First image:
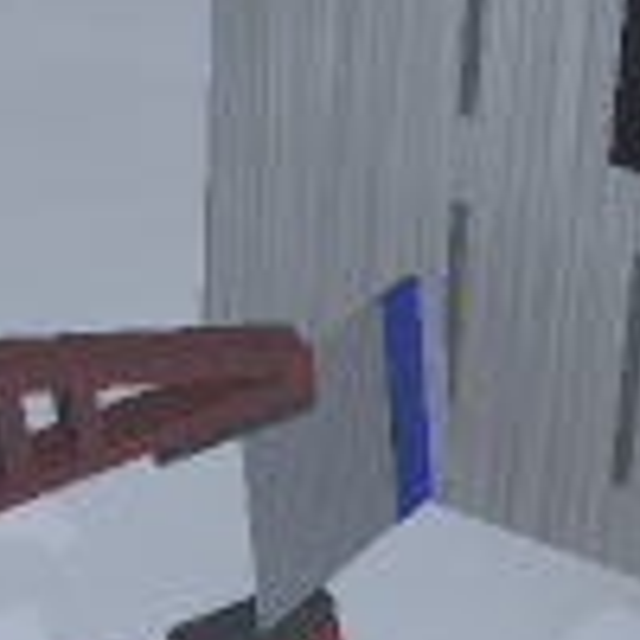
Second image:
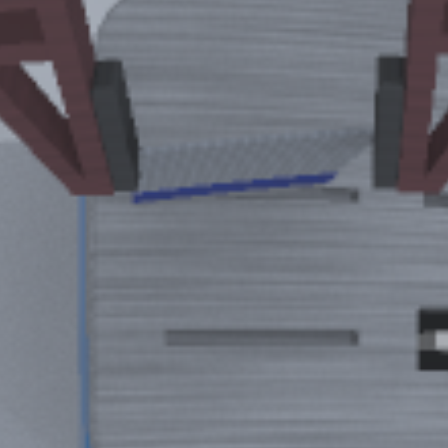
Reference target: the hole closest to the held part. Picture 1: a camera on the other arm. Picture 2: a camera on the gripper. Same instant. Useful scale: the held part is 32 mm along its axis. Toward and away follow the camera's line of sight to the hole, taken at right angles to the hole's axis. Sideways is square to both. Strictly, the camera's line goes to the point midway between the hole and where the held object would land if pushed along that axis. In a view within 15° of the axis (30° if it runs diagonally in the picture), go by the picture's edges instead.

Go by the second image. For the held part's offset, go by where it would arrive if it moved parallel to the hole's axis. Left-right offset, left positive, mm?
4.8 mm
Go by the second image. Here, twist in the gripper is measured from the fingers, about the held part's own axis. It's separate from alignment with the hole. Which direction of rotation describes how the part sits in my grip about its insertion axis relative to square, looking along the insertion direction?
Counterclockwise
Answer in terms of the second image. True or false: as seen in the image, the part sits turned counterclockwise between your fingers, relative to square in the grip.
True
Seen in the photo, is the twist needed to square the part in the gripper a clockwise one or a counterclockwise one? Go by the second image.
It's a clockwise twist.
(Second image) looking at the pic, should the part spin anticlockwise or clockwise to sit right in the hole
clockwise
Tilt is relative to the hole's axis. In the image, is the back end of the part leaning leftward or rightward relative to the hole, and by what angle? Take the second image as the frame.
Leftward, 2°
